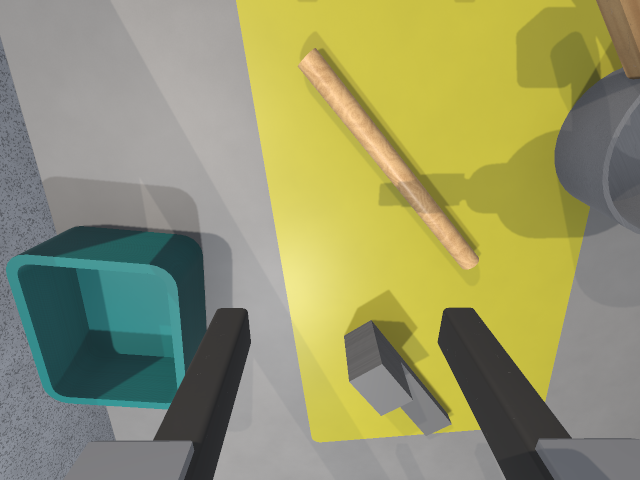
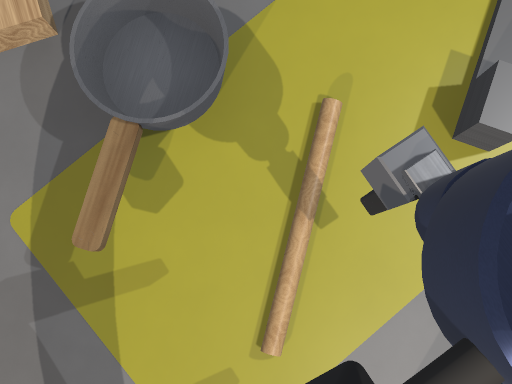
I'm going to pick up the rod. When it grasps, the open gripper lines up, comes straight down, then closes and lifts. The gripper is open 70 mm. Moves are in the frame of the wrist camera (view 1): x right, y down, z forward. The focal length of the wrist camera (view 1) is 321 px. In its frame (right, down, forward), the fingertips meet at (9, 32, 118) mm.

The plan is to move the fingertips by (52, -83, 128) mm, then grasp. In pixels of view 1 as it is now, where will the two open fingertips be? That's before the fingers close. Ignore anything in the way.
(354, 173) and (445, 173)

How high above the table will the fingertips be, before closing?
12 mm

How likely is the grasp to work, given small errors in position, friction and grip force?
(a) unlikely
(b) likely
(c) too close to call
a

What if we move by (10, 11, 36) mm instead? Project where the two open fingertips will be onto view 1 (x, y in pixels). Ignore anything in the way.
(286, 329) and (432, 328)

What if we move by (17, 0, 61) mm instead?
(303, 297) and (428, 297)
